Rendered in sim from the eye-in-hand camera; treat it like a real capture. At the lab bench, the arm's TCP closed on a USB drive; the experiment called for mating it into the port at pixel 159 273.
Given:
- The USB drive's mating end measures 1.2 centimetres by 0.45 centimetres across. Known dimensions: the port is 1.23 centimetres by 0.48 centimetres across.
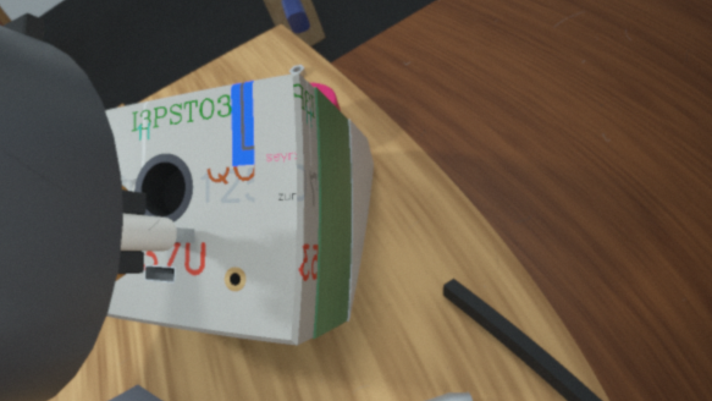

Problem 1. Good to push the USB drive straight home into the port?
No. Move the USB drive 12.8 mm toward the bottom of the picture and 8.9 mm to the far side. Then push it straight in.
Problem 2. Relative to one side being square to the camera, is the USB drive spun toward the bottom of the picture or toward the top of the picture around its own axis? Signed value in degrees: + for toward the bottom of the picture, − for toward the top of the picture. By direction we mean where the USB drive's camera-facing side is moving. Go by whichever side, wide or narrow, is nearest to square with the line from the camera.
-2
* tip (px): [179, 235]
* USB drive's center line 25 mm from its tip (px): [130, 232]
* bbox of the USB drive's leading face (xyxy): [164, 228, 195, 242]
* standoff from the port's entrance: 1.3 mm
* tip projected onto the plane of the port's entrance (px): [181, 235]
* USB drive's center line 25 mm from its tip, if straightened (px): [130, 232]
